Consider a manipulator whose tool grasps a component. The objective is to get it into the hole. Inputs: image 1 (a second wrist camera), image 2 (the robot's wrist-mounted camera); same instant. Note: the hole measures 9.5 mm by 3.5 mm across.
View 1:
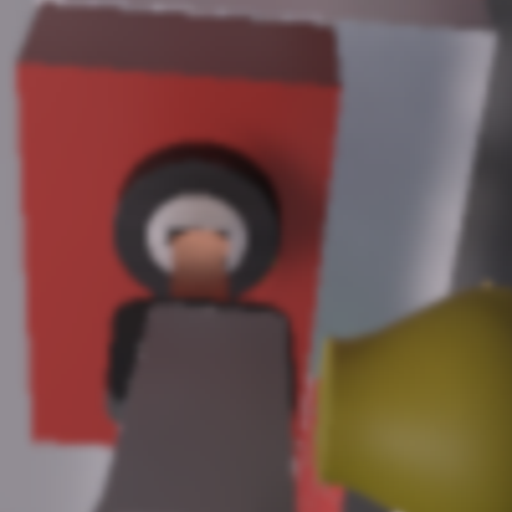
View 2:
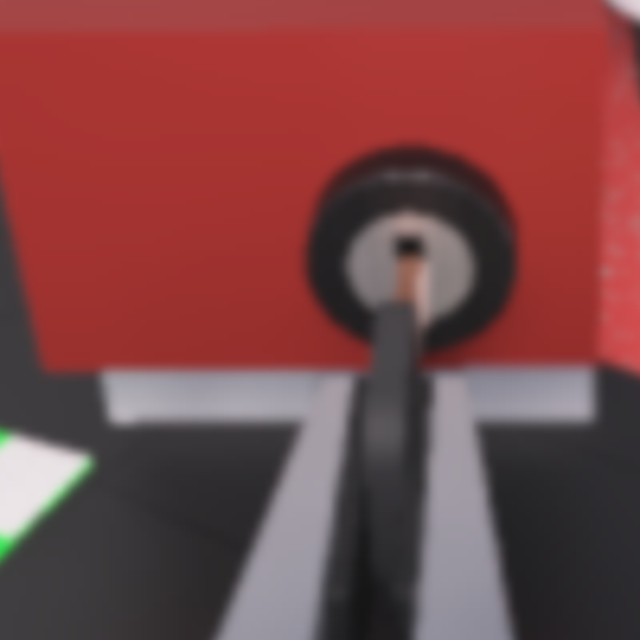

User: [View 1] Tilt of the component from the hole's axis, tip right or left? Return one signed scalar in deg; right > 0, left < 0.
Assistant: -3
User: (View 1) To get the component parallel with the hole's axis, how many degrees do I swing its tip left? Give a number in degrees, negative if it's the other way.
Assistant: -3
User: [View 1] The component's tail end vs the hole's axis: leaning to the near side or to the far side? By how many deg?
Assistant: 0 deg
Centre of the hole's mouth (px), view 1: (196, 238)
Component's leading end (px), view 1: (201, 237)
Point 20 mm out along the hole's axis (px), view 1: (189, 315)
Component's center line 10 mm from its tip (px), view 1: (201, 274)
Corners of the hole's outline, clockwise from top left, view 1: (165, 226), (228, 230), (227, 250), (165, 246)
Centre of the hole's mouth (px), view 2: (410, 268)
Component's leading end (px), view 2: (413, 275)
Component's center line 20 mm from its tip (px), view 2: (402, 379)
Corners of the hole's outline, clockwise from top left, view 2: (393, 234), (423, 234), (427, 302), (398, 302)
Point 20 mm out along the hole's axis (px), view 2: (400, 365)
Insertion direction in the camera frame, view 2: [0.00, -0.59, 0.81]
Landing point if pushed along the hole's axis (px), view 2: (413, 274)
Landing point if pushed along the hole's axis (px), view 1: (201, 236)
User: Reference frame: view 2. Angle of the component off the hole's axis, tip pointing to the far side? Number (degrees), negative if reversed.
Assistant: -3
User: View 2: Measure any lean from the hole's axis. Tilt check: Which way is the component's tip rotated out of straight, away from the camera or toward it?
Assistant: The tip is rotated 3° toward the camera.
